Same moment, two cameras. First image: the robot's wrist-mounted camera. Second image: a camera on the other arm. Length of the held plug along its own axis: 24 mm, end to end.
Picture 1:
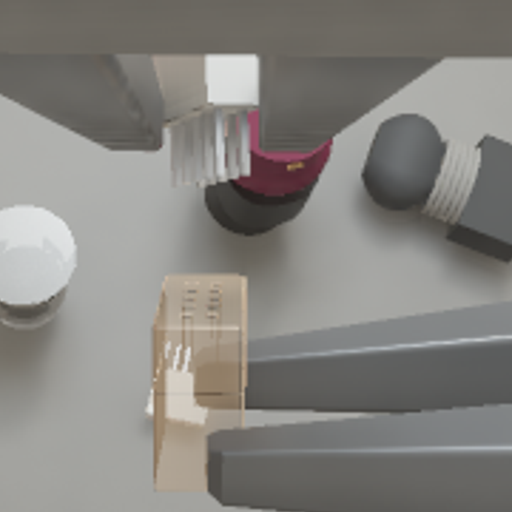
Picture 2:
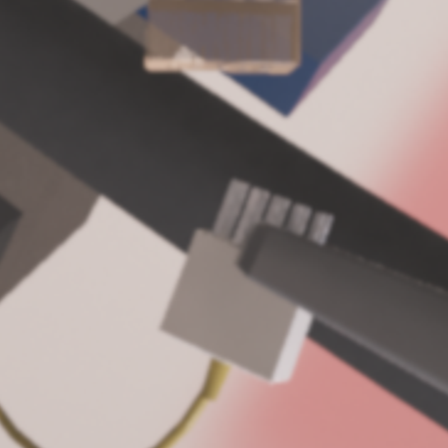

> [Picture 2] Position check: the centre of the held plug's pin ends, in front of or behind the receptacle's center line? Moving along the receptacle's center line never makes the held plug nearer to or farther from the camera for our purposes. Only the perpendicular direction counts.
In front

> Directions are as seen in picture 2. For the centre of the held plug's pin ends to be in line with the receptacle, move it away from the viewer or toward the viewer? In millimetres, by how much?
Away, 0.7 mm

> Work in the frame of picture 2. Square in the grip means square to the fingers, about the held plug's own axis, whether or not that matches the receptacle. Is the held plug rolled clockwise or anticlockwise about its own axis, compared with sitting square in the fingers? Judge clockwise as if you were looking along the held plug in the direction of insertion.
Anticlockwise

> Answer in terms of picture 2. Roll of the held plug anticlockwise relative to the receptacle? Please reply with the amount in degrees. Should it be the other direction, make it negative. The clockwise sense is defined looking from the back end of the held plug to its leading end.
+27

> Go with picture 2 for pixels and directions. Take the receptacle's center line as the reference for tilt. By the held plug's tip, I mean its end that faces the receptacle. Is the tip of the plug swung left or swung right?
It's swung right.

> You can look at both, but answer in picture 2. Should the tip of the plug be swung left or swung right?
It should be swung left.

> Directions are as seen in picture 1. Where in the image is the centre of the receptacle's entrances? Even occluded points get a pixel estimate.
(201, 298)

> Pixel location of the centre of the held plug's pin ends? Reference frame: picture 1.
(209, 181)

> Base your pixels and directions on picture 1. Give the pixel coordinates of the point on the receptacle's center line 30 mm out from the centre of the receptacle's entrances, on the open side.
(201, 89)

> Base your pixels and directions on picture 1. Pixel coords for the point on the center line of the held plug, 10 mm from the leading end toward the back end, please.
(206, 106)

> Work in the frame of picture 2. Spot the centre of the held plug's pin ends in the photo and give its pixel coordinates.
(282, 198)

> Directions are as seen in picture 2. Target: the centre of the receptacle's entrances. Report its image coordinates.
(220, 67)

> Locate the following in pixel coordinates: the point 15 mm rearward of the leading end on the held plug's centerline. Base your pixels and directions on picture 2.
(245, 296)

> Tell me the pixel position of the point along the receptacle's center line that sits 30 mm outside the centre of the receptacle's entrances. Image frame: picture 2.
(214, 271)

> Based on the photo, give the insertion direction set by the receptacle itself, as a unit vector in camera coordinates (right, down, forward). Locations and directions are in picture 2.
[0.01, -0.98, 0.21]

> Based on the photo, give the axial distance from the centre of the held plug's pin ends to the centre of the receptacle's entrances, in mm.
19.4 mm

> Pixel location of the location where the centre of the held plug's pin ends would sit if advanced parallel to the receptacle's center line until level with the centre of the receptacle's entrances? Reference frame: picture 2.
(284, 68)

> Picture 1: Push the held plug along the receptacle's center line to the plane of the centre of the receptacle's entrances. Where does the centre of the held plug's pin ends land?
(209, 322)

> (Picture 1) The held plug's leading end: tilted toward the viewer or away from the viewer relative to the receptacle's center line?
Toward
